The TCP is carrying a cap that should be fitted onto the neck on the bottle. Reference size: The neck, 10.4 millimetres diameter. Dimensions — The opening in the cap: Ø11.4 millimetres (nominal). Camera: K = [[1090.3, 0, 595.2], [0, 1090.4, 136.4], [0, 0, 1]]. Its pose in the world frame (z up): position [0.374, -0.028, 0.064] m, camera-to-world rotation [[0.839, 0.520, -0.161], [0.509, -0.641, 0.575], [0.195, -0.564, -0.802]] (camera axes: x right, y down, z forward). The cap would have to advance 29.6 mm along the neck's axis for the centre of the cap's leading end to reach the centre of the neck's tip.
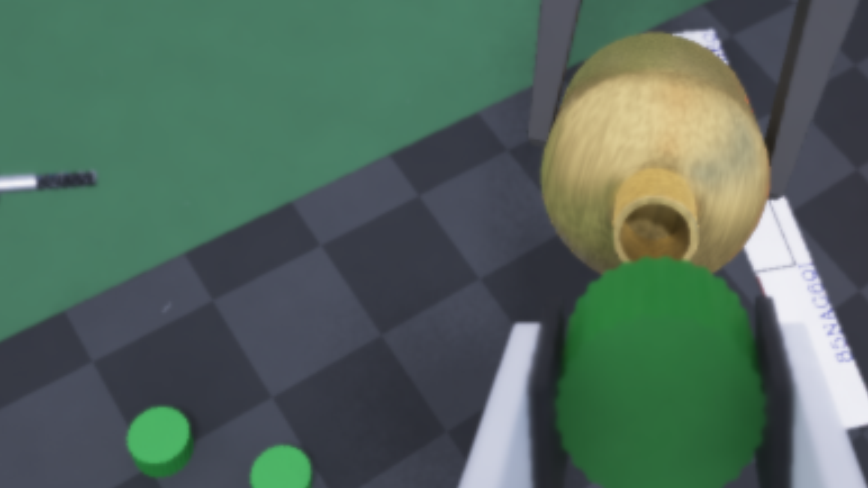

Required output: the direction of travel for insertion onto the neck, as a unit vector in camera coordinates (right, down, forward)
[0.05, -0.25, 0.97]
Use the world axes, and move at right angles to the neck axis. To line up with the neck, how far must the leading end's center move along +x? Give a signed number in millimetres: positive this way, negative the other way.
-0.3
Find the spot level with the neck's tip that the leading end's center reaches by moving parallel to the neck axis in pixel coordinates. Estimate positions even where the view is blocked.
(657, 237)
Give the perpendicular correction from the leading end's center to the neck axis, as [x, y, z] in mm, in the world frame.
[-0.3, -0.2, -0.1]
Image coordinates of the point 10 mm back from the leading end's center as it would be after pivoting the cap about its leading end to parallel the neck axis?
(659, 394)
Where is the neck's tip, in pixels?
(655, 237)
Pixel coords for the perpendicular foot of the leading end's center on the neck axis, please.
(655, 343)
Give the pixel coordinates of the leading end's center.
(659, 343)
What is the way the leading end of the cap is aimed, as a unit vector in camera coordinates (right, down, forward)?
[0.05, -0.25, 0.97]
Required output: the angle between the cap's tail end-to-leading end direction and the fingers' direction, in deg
3
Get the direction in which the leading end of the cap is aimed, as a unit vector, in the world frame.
[-0.24, 0.74, -0.63]
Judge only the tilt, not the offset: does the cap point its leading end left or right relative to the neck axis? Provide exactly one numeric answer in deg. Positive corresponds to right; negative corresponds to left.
0
